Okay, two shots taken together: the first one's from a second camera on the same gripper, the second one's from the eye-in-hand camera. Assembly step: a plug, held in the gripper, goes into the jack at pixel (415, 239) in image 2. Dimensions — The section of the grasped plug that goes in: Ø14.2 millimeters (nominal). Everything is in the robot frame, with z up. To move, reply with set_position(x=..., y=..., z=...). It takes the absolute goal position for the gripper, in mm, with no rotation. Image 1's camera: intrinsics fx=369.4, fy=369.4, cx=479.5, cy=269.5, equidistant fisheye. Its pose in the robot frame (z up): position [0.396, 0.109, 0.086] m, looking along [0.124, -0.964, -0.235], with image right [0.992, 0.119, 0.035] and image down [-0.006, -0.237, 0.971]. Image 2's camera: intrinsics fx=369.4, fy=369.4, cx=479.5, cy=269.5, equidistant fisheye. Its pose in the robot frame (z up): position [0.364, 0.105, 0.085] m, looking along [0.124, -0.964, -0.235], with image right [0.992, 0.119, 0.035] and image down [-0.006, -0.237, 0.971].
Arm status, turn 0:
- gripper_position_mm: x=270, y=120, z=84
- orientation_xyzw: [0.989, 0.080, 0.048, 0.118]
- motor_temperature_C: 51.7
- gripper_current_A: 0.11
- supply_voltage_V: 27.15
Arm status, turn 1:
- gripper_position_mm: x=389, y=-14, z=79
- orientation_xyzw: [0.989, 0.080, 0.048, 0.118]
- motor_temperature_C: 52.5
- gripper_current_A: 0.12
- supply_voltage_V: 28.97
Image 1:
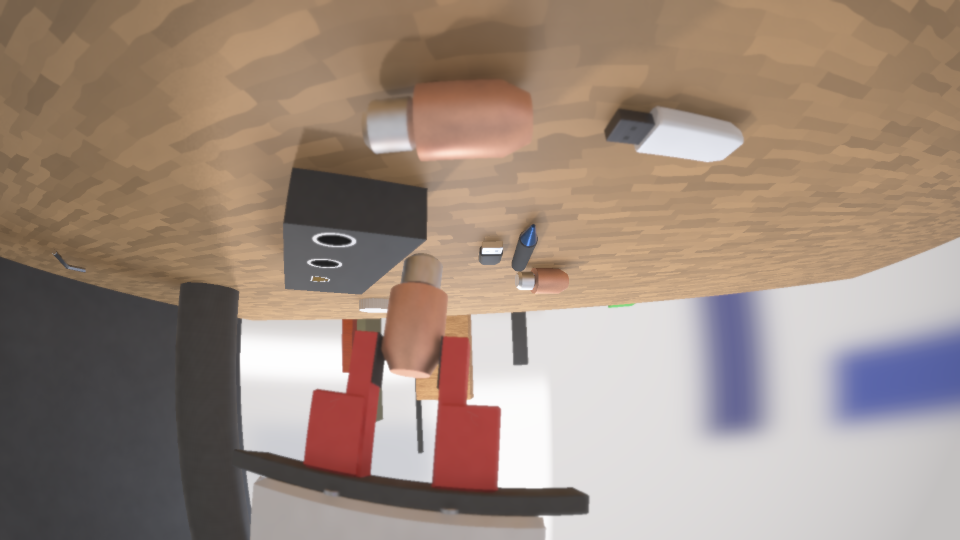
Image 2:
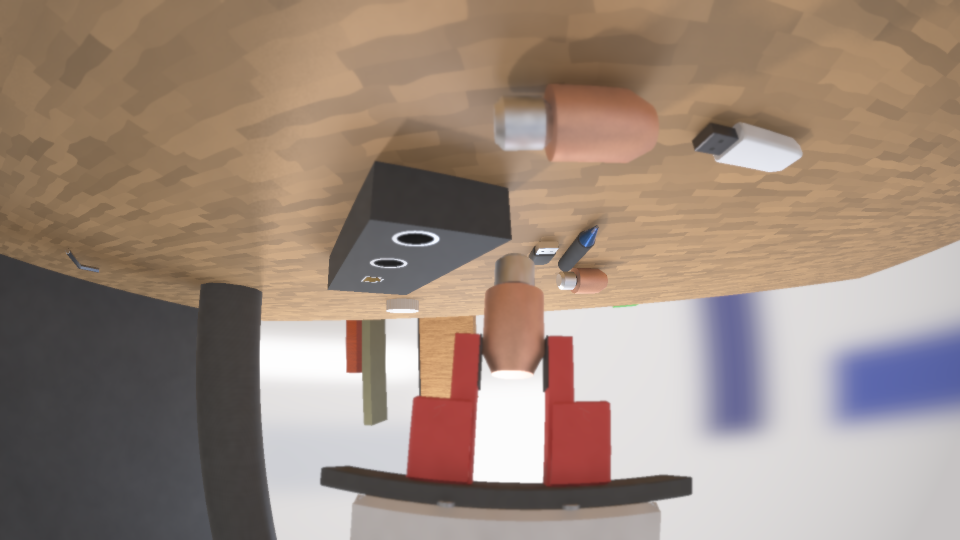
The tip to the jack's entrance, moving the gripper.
set_position(x=353, y=-20, z=69)

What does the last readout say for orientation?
[0.989, 0.080, 0.048, 0.118]

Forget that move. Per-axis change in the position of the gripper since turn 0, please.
x=119, y=-134, z=-5

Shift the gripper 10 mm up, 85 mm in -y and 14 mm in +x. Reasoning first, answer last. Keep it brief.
Now at x=389, y=-14, z=79
Move by x=14, y=-85, z=10
x: 389 + 14 = 403
y: -14 - 85 = -99
z: 79 + 10 = 89
=> set_position(x=403, y=-99, z=89)
